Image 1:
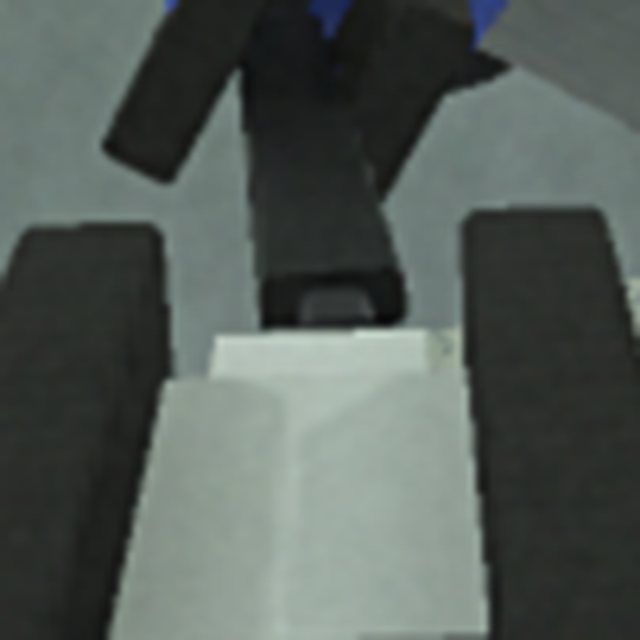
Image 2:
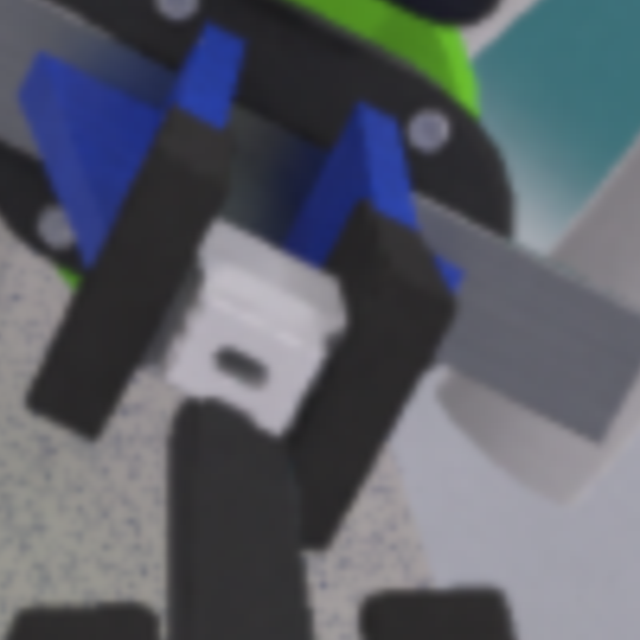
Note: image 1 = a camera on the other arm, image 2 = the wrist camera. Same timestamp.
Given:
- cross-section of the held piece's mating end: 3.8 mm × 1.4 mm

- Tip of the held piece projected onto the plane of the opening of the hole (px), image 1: (334,422)
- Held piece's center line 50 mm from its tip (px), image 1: (293,106)
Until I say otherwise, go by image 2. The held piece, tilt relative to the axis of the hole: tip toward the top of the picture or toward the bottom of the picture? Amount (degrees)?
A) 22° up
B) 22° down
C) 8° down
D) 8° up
D
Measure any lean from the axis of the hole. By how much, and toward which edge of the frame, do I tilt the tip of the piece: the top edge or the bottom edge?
8° toward the bottom edge
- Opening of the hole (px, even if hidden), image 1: (325,400)
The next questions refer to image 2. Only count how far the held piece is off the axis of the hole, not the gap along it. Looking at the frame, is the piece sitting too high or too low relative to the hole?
Too low
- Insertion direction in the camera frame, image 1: [0.01, 0.24, -0.97]
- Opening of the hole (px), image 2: (241,368)
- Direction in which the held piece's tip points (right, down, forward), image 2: [-0.06, -0.28, 0.96]
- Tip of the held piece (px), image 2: (228,412)
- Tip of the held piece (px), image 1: (338,330)
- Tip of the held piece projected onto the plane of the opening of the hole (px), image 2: (229,380)
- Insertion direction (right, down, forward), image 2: [-0.03, -0.14, 0.99]
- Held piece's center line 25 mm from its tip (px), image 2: (238,581)
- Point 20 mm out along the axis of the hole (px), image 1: (334,229)
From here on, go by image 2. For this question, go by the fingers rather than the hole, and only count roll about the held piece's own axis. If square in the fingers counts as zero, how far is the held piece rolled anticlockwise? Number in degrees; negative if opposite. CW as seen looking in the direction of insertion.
-31
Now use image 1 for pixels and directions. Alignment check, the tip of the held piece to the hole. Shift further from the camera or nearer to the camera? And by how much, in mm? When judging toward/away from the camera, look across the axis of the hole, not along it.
Nearer, 1.1 mm
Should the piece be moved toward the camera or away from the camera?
toward the camera
